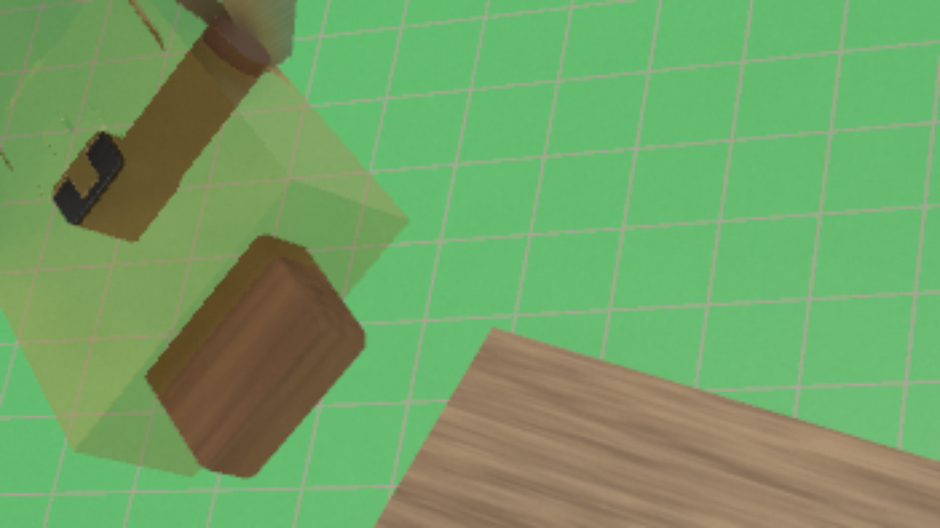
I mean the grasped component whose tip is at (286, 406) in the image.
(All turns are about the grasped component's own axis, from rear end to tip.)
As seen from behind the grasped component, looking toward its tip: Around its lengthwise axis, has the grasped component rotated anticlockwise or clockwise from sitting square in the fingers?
clockwise

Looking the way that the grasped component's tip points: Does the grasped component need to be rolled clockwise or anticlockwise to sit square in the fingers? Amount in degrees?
anticlockwise, 25.3 degrees

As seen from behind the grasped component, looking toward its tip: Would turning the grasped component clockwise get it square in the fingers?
no

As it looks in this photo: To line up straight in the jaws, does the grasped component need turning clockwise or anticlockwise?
clockwise
